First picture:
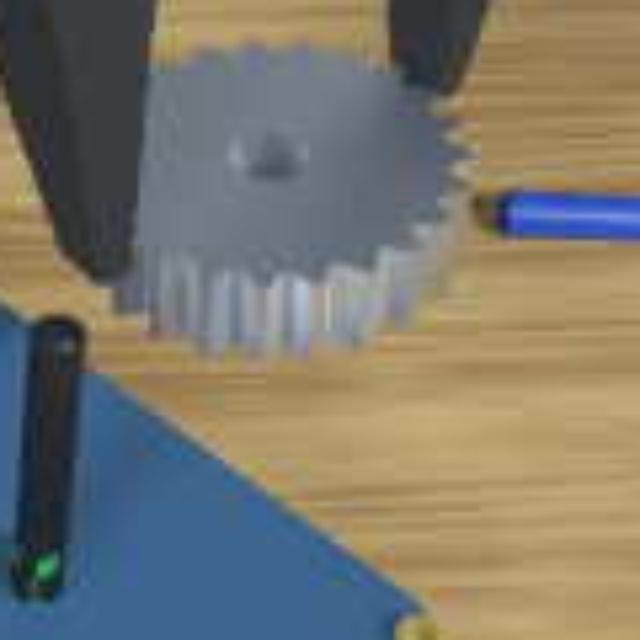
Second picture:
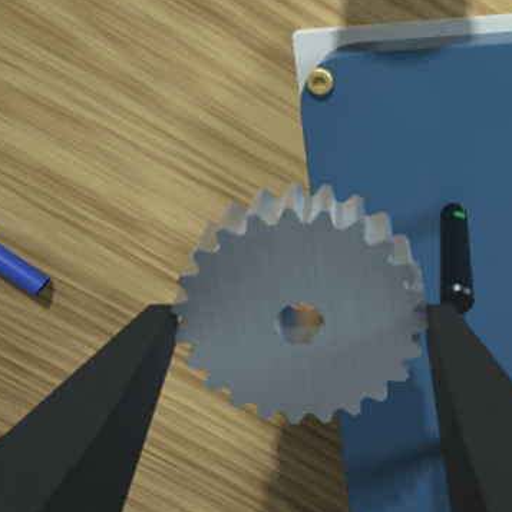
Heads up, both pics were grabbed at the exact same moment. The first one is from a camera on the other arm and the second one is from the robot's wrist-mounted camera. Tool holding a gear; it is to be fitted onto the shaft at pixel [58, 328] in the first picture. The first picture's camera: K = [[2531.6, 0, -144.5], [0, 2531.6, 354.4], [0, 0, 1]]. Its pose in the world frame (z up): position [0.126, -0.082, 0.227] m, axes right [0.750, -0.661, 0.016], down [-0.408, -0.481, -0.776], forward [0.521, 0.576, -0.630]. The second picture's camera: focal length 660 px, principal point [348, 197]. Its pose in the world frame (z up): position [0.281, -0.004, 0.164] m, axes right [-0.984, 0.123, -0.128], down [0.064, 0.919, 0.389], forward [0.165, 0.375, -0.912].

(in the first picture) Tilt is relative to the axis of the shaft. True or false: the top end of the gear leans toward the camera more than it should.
True
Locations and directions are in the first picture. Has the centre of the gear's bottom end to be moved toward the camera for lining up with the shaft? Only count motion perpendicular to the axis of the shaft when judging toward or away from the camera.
yes
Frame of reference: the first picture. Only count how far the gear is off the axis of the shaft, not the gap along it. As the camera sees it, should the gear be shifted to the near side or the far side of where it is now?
the near side
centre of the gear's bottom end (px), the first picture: [268, 231]
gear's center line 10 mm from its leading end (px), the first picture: [270, 160]
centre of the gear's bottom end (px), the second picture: [303, 291]
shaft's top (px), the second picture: [457, 301]
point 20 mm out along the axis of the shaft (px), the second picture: [460, 371]
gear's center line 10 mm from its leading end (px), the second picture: [300, 322]
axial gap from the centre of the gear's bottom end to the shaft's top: 2.9 mm
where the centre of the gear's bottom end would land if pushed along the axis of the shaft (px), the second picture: [306, 283]
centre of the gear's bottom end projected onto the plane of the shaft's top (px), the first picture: [265, 251]
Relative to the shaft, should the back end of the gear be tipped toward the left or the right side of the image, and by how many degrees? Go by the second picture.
Toward the left side, 7 degrees
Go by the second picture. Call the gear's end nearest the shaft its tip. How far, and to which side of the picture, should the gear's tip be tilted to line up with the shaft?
7° to the right
